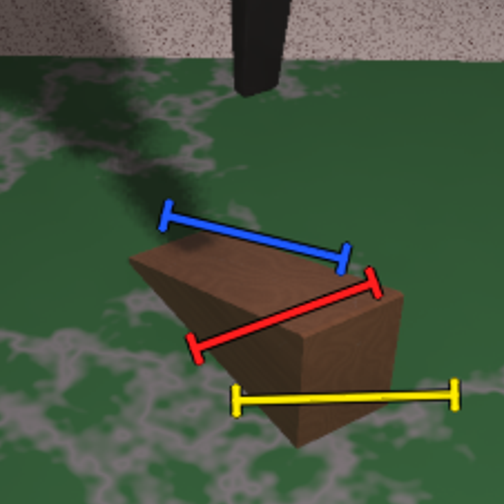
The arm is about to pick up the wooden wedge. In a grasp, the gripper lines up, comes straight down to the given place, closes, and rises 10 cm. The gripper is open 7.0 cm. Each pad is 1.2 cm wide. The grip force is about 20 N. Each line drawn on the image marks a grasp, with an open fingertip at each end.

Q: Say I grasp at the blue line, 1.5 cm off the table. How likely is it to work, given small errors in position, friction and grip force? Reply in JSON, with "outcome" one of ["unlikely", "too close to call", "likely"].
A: {"outcome": "unlikely"}
